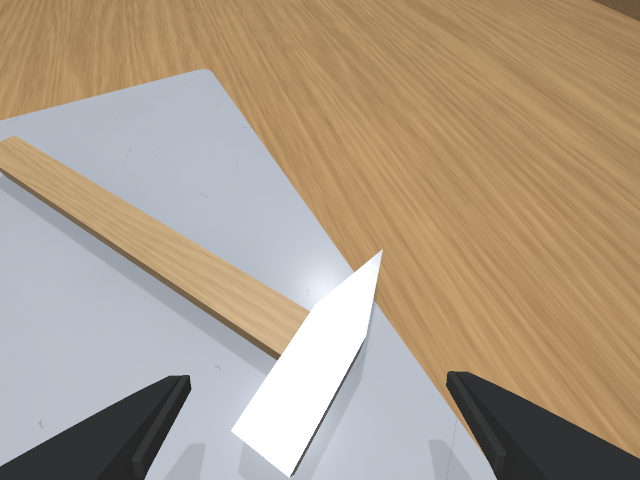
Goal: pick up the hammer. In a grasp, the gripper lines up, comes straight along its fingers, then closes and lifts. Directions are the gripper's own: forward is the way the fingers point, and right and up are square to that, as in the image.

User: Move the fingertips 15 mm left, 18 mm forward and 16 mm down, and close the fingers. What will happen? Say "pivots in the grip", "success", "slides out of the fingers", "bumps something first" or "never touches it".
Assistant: success
